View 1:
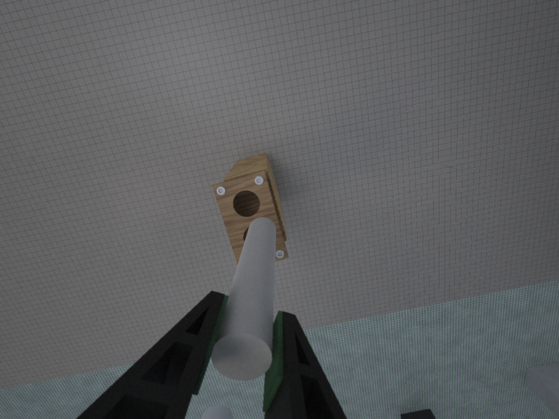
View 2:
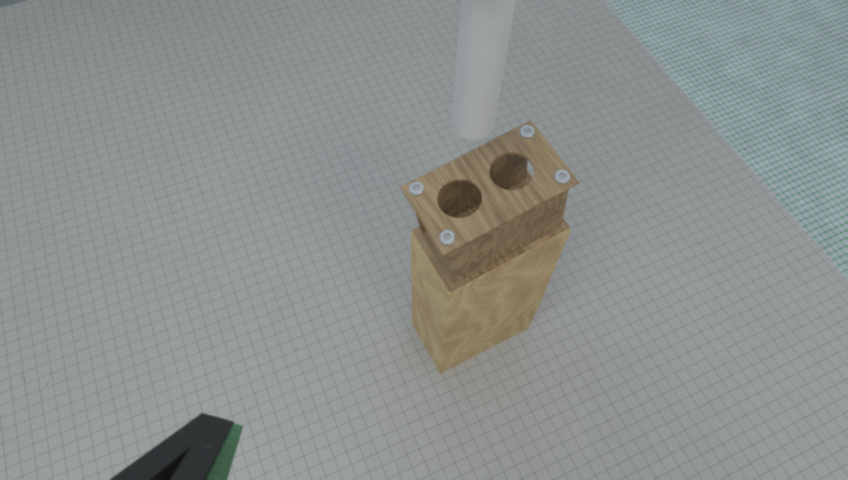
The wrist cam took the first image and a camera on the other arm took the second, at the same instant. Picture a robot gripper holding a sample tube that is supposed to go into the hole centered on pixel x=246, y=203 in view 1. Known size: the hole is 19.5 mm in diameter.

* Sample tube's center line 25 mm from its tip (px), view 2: (478, 81)
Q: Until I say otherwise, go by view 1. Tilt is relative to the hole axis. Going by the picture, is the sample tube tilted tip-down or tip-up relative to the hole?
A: tip-up
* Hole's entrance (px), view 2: (459, 198)
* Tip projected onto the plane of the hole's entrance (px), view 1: (264, 218)
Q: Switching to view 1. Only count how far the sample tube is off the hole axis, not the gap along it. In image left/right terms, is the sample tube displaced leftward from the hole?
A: No
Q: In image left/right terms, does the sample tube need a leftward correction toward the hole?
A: Yes
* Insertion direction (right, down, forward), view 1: [-0.01, -0.19, 0.98]
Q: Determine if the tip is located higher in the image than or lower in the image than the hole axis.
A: Lower
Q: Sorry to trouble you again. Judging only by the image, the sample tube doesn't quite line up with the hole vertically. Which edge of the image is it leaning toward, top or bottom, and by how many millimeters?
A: Bottom, 10.5 mm
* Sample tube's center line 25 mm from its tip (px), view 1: (259, 247)
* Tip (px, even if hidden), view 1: (262, 229)
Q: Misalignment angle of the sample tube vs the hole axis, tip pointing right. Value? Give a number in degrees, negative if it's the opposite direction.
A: 1
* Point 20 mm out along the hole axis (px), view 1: (242, 209)
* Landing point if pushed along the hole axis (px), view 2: (475, 167)
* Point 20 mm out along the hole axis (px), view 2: (456, 173)
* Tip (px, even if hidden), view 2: (472, 124)
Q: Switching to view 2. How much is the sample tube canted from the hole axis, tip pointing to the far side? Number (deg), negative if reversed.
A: -1
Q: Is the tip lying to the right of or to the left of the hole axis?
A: Right
